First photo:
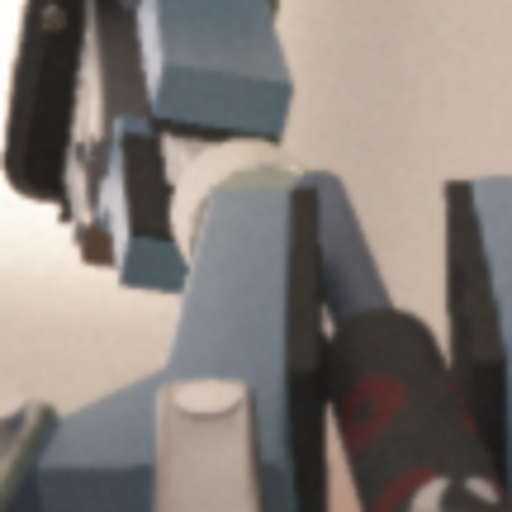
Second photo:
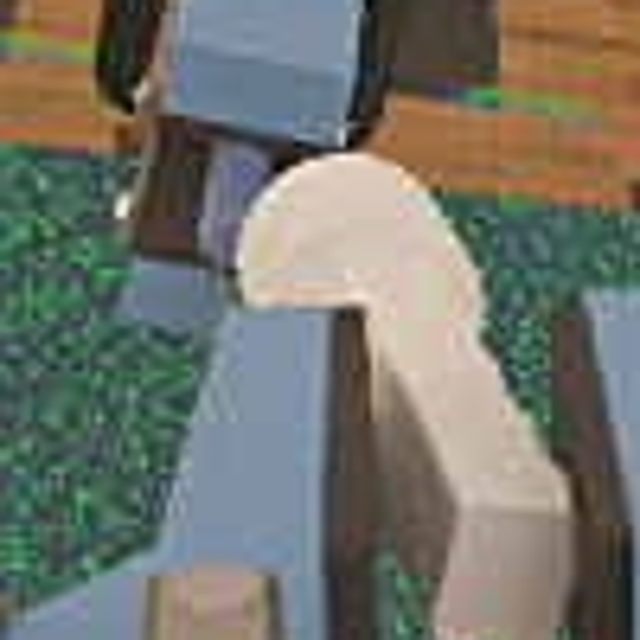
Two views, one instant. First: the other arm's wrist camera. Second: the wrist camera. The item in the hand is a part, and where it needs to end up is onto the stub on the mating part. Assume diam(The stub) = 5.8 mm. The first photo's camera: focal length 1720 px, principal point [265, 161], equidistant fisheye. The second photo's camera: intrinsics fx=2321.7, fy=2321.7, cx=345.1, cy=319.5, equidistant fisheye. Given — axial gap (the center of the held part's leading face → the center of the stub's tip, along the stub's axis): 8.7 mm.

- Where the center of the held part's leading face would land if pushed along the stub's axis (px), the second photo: [341, 215]
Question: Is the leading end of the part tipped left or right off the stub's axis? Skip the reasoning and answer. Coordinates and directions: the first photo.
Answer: Right
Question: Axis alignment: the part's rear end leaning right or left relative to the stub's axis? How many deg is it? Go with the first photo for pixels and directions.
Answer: Left, 6°
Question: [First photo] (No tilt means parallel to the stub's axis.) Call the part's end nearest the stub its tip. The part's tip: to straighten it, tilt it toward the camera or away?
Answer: Away, by 9°.
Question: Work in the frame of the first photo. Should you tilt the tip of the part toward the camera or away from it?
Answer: away
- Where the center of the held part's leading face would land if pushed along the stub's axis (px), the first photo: [275, 275]
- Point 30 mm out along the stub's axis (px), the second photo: [207, 389]
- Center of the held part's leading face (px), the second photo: [340, 252]
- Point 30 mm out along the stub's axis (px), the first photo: [281, 96]
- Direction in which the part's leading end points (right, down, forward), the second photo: [-0.18, -0.37, 0.91]
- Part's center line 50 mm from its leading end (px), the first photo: [205, 156]
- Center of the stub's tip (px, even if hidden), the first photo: [317, 192]
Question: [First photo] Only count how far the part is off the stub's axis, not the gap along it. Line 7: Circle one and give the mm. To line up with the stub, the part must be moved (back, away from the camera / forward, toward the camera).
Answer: Forward, toward the camera, 7.8 mm
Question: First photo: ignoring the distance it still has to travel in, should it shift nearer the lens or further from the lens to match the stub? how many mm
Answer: nearer the lens, 7.8 mm
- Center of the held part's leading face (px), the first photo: [266, 241]
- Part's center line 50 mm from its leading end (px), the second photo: [476, 515]
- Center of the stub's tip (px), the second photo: [229, 245]
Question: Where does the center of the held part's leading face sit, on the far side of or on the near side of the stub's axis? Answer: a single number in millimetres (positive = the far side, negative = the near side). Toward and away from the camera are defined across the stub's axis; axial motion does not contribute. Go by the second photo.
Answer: -3.7
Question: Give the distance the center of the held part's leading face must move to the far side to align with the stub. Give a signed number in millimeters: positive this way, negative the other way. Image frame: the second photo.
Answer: 3.7
